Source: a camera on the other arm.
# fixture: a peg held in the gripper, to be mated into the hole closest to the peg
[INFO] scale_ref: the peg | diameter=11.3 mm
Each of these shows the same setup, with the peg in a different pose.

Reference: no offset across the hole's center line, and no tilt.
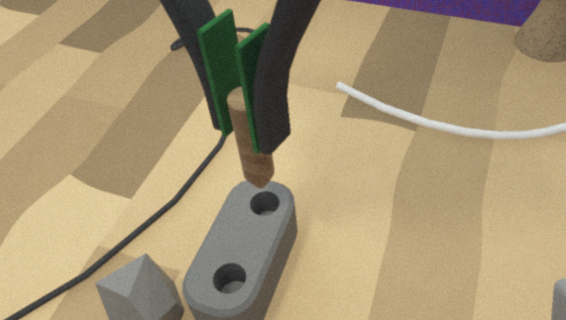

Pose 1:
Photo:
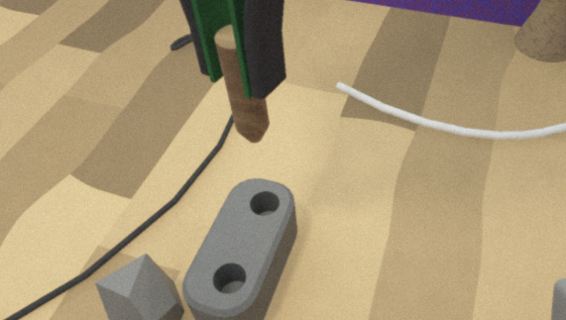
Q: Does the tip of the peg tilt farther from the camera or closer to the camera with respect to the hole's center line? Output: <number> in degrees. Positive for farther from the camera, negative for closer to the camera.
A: 1
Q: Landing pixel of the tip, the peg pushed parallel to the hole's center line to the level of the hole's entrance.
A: (265, 197)
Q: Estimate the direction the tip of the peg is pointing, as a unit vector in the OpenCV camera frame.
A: [0.05, 0.66, 0.75]

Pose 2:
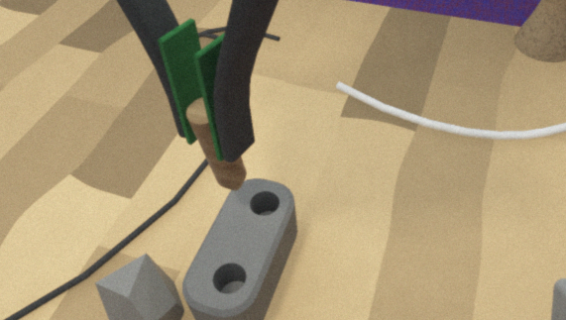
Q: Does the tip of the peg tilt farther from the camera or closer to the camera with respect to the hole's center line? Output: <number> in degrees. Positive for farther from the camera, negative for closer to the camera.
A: 3
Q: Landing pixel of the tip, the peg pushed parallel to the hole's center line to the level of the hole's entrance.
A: (239, 200)
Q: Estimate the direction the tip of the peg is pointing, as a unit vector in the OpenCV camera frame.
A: [0.12, 0.62, 0.78]

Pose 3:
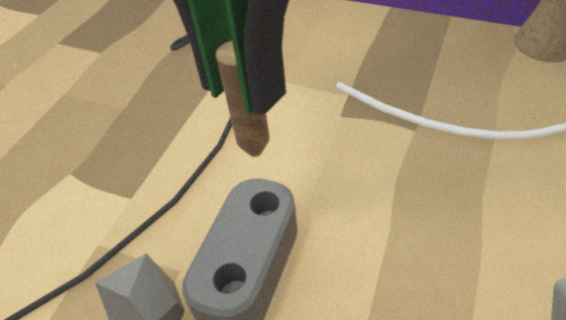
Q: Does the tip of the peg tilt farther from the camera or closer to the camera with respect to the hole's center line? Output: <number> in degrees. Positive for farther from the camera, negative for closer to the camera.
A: 0
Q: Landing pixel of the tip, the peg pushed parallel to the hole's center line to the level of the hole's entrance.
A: (264, 203)
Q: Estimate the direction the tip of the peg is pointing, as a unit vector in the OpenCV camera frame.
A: [0.05, 0.67, 0.74]
